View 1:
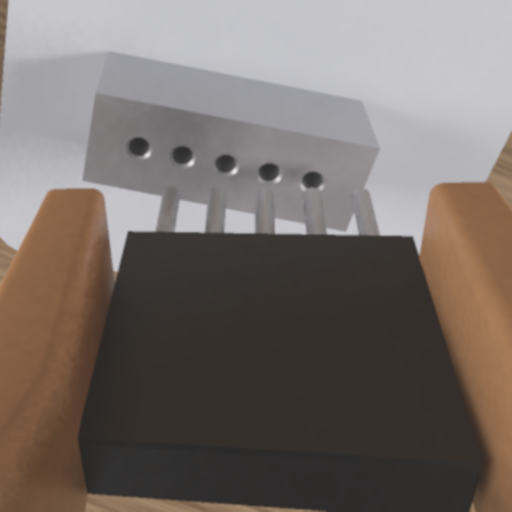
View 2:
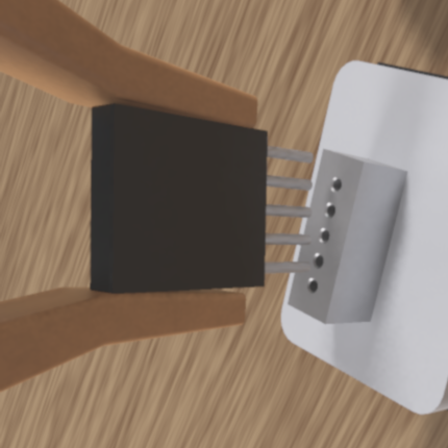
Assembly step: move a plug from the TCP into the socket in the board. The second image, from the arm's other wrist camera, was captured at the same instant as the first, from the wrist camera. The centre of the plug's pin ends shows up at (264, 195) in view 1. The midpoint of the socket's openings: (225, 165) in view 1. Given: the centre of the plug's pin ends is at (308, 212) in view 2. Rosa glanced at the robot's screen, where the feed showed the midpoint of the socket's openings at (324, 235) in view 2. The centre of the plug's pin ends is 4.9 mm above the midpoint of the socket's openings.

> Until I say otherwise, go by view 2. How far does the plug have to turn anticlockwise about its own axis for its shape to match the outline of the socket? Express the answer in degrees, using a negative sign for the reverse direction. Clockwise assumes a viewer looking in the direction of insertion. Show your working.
Across its tip, its midline runs from (306, 271) to (309, 152)
Matched to the socket, that would run from (297, 269) to (319, 153)
So it's rolled about 14° anticlockwise
So: -14

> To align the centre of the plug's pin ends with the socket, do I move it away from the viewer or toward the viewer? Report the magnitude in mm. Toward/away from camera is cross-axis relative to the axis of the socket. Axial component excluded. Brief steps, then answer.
View 2: tip at (308, 212), socket at (324, 235)
View 1: tip at (264, 195), socket at (225, 165)
Let g be the gap along the axis, d the offset away from view 2's camera, and s the offset downward in view 2
s ≈ -4.1 mm
In view 2 it looks 3.1 mm out along the axis: 0.76 g + 0.65 d + 0.01 s = 3.1
In view 1 it looks 3.4 mm out along the axis: 0.52 g - 0.86 d - 0.05 s = 3.4
Solving: g = 4.8 mm, d = -0.8 mm
So: 0.8 mm away

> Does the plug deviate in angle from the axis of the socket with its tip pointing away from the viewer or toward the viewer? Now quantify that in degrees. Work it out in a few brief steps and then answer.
If it were straight, the plug would be seen about 51° from end-on
It's seen about 51° from end-on
Its rear end leans 51 - 51 = 0°
So: 0 deg

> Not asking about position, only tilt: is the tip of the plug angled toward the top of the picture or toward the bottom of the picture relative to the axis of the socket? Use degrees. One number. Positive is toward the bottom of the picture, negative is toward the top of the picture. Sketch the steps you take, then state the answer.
Tip at (308, 212)
30 mm back along its center line: (142, 201)
If it were straight, that would be at (143, 192)
The difference has a component of 9.0 px toward the bottom of the picture
At about 6.77 px/mm, that's 9.0 / 6.77 = 1.3 mm
Its rear end leans asin(1.3 / 30) = 2° that way, so its tip points toward the top of the picture
So: -2
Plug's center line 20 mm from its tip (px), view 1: (267, 322)
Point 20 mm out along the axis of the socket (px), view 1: (228, 278)
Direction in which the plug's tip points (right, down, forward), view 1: [0.13, -0.53, 0.84]
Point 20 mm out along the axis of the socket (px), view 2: (229, 227)
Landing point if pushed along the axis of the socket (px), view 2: (328, 214)
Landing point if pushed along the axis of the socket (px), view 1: (261, 171)

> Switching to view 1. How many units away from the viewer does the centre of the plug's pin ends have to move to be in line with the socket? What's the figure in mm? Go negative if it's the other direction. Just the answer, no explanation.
-1.2

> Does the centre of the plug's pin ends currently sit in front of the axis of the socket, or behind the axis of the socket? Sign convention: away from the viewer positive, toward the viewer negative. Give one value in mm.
+1.2

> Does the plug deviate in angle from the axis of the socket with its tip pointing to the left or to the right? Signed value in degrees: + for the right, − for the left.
+3

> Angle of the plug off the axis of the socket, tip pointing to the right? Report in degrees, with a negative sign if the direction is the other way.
+3
